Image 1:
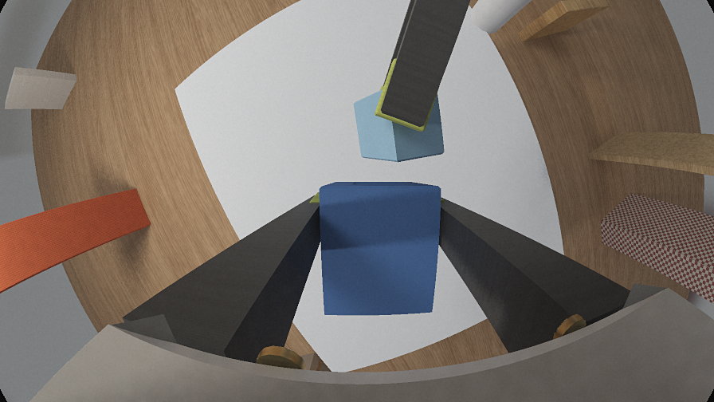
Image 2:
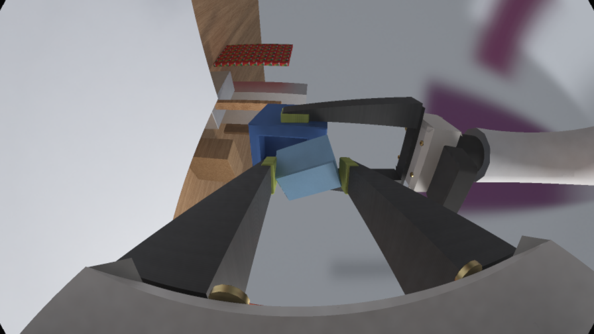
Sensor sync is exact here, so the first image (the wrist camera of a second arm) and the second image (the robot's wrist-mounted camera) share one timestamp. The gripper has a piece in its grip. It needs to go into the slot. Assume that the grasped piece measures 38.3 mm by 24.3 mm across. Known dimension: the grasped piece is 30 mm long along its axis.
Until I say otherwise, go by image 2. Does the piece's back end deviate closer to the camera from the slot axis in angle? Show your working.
Leading end at (306,154)
20 mm back along its center line: (308,172)
If it were straight, that would be at (303,169)
The difference has a component of 2.2 px farther from the camera
At about 1.25 px/mm, that's 2.2 / 1.25 = 1.8 mm
Its back end leans asin(1.8 / 20) = 5° that way, so its leading end points closer to the camera
Final answer: No
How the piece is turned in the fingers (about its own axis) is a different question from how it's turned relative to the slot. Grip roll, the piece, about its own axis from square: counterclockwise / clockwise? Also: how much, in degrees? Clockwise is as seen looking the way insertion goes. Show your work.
Across its leading end, its midline runs from (284,161) to (330,147)
Square in the fingers, that would run from (282,154) to (331,154)
So it's rolled about 21° counterclockwise
Final answer: Counterclockwise, 21°
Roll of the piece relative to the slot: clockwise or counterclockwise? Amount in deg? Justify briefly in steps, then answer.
Across its leading end, its midline runs from (284,161) to (330,147)
Matched to the slot, that would run from (282,154) to (331,154)
So it's rolled about 21° counterclockwise
Final answer: Counterclockwise, 21°
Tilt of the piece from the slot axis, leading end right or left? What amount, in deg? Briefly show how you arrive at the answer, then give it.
Leading end at (306,154)
20 mm back along its center line: (308,172)
If it were straight, that would be at (303,169)
The difference has a component of 5.9 px right
At about 1.49 px/mm, that's 5.9 / 1.49 = 4.0 mm
Its back end leans asin(4.0 / 20) = 12° that way, so its leading end points left
Final answer: Left, 12°
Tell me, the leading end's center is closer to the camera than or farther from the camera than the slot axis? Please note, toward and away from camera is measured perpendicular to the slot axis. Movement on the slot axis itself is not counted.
Closer
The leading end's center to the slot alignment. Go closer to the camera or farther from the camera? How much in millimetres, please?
Farther, 13.1 mm
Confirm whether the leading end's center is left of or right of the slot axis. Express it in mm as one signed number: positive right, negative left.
+18.9
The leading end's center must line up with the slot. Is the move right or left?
Left
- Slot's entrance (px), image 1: (380,183)
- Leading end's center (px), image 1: (399,155)
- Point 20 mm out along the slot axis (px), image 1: (380,147)
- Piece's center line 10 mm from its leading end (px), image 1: (396,135)
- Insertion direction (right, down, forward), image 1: [0.01, 0.99, 0.10]
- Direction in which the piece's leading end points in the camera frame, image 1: [0.15, 0.95, 0.27]
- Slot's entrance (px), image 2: (282,152)
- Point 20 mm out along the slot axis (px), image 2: (276,165)
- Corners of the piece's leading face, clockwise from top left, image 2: (278,150), (326,135), (334,158), (289,171)
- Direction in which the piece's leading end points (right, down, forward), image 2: [-0.02, -0.65, 0.76]
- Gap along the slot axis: 13.8 mm
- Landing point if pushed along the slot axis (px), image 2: (308,146)
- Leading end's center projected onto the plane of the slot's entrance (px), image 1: (399,184)
